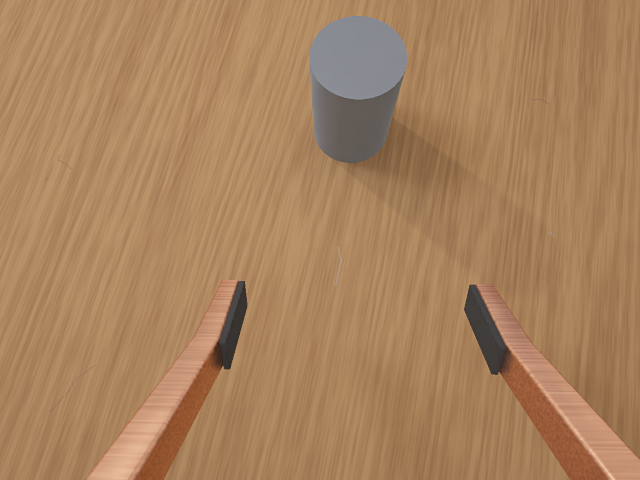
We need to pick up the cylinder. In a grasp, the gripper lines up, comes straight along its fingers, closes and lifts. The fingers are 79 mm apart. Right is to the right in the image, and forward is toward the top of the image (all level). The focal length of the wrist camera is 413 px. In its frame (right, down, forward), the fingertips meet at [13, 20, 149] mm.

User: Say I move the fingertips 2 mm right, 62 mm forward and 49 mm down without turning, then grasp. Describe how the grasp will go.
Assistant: The fingers miss it, and close on air.

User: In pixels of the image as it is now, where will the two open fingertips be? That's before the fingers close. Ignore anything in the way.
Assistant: [274, 185] and [428, 187]

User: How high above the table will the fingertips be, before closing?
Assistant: 12 mm
